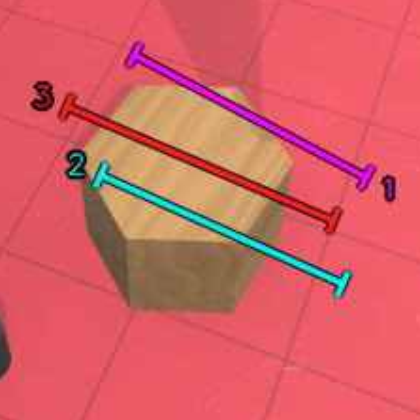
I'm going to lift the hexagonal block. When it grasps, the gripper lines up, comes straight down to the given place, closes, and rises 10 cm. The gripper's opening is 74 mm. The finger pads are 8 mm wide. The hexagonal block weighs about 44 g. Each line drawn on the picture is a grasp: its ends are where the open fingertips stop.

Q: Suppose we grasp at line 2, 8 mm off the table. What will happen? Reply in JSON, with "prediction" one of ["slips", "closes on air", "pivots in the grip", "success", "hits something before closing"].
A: {"prediction": "success"}
